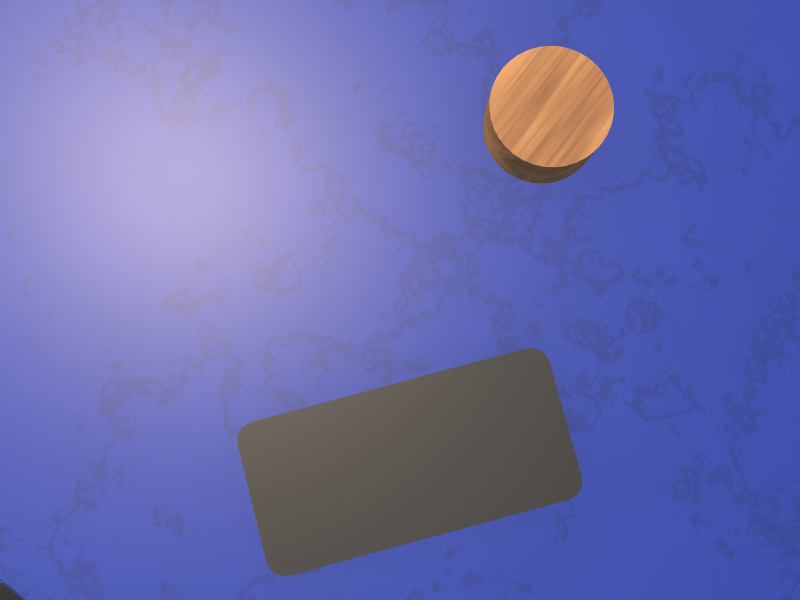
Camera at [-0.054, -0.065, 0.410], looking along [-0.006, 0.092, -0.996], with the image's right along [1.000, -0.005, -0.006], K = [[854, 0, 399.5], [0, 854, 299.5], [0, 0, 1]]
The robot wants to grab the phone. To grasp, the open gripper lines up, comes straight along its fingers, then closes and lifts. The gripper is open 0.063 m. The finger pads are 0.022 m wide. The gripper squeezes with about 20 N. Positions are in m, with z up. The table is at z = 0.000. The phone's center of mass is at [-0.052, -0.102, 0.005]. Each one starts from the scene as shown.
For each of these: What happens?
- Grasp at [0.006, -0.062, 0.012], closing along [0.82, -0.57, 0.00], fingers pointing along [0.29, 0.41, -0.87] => It slips out as the fingers close.
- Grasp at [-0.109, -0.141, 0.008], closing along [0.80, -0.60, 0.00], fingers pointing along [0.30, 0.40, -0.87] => It slips out of the fingers as they lift.
